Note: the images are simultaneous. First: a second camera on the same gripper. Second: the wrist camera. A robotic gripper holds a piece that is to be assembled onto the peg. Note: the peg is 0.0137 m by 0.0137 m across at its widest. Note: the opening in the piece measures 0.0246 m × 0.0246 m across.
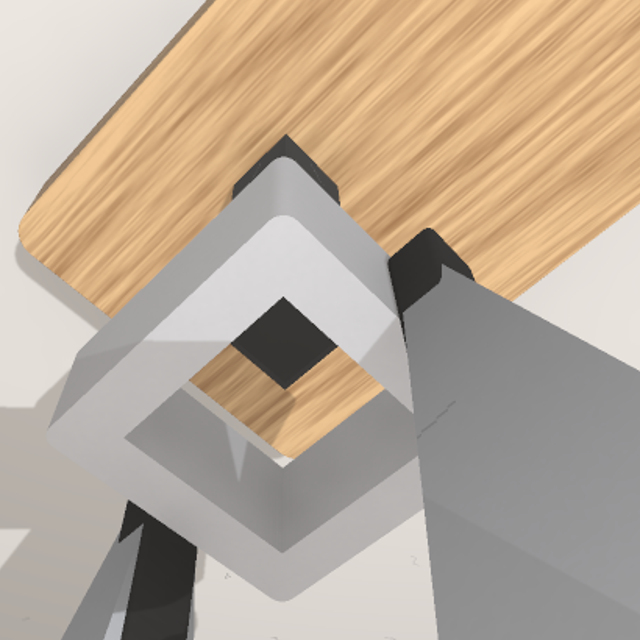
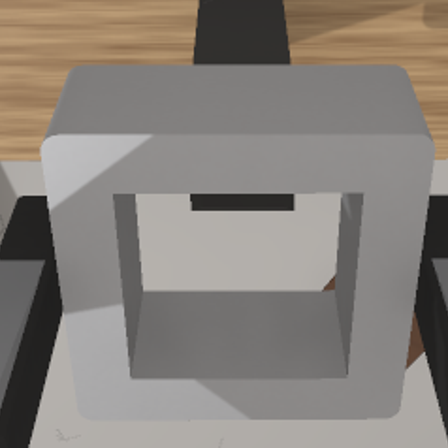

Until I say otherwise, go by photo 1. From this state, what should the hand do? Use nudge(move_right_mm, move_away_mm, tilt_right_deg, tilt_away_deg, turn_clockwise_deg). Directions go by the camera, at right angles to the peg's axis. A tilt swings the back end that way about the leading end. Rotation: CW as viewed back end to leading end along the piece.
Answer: nudge(0.3, 1.0, 0, 0, 0)
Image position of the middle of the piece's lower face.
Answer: [283, 359]
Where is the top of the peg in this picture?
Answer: [285, 336]
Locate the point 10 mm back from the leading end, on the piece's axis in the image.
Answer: [282, 404]
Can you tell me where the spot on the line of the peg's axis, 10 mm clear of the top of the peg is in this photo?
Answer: [285, 376]
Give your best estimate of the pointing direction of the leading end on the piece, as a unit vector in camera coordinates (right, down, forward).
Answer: [-0.01, -0.57, 0.82]
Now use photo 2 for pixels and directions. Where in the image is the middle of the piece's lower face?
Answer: [238, 209]
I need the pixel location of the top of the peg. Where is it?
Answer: [242, 171]
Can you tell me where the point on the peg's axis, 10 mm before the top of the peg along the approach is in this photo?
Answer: [243, 214]
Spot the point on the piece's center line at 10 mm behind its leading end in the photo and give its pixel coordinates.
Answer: [238, 257]
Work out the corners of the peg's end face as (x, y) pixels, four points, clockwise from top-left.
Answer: [200, 134], [285, 134], [282, 206], [202, 206]
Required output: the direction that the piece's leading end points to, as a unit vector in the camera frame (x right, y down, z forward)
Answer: [-0.01, -0.57, 0.82]
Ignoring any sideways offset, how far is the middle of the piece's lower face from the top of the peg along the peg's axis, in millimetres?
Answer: 7.5 mm
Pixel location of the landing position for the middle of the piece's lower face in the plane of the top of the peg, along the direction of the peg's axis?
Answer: [238, 178]
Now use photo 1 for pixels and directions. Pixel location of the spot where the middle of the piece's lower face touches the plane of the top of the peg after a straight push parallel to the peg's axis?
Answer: [283, 329]
